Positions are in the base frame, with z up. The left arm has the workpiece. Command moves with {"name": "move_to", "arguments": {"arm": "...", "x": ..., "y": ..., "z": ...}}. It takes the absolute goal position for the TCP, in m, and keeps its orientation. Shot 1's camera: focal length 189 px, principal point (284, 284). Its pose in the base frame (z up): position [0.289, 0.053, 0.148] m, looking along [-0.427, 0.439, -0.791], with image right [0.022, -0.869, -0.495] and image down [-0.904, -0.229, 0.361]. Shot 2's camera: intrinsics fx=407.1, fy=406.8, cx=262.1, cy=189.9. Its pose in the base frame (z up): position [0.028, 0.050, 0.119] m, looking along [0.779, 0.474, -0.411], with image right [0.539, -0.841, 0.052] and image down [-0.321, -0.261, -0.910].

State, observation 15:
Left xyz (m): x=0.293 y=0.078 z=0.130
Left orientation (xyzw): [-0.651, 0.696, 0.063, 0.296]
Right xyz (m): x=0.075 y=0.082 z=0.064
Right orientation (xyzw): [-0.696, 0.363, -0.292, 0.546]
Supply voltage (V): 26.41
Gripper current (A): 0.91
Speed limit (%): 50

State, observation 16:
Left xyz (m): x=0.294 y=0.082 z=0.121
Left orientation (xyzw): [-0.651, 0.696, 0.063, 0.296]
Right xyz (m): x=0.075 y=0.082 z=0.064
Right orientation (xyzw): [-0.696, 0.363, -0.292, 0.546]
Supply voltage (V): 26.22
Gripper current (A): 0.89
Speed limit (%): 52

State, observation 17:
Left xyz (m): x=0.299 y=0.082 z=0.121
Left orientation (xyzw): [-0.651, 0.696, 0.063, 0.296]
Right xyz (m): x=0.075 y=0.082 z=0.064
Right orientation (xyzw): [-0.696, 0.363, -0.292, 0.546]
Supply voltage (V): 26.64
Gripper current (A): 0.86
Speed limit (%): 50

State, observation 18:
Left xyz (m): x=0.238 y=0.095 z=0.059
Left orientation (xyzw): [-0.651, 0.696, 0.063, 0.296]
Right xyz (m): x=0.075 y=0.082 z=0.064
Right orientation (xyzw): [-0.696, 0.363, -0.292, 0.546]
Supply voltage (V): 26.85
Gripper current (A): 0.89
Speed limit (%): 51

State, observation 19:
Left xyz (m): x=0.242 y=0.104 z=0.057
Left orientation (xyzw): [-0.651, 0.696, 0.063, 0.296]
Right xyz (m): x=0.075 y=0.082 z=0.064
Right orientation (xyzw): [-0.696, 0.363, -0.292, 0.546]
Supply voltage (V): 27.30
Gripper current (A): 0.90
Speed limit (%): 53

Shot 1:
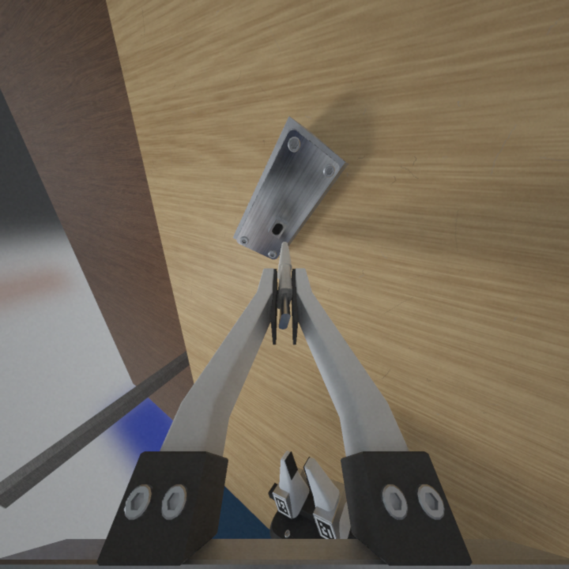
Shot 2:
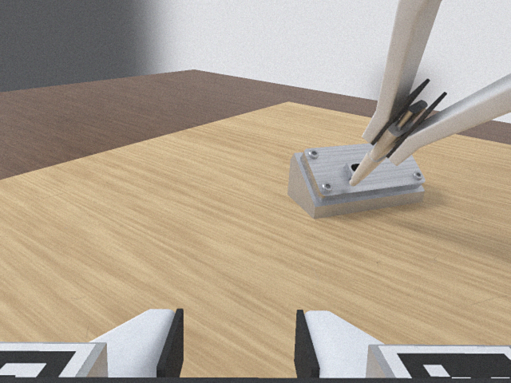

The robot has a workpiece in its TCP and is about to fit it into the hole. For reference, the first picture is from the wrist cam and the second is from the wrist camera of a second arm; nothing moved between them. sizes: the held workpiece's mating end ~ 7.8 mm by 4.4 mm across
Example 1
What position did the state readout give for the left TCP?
x=0.242 y=0.104 z=0.057
